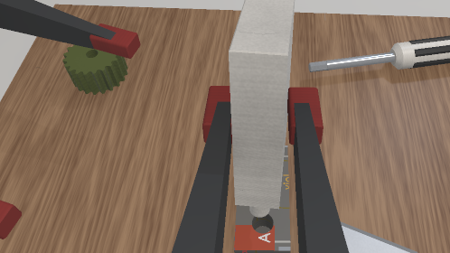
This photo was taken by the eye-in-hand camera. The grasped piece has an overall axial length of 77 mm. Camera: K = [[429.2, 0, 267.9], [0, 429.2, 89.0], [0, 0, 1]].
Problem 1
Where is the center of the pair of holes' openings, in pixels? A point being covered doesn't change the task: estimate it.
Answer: (263, 193)
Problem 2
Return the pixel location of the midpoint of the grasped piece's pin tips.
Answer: (263, 183)
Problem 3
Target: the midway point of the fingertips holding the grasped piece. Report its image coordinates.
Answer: (263, 95)
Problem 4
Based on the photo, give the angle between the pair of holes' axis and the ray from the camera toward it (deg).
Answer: 26
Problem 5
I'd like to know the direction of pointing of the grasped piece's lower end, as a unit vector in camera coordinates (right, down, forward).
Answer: [-0.02, 0.79, 0.61]
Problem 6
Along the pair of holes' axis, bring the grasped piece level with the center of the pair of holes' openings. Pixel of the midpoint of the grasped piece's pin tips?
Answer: (263, 193)
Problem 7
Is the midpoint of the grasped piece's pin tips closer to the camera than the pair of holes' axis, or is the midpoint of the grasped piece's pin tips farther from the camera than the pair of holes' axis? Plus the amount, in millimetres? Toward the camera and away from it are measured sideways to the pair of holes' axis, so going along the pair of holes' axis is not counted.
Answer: 0.0 mm
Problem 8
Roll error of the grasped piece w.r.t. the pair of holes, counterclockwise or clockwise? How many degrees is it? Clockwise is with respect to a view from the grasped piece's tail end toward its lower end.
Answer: 5 degrees clockwise
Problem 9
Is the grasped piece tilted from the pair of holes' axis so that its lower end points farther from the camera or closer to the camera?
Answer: closer
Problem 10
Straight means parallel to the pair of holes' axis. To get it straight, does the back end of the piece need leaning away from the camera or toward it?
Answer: Toward the camera
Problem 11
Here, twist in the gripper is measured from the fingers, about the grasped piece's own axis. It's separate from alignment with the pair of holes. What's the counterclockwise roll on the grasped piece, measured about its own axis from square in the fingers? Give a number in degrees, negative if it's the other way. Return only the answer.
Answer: -5
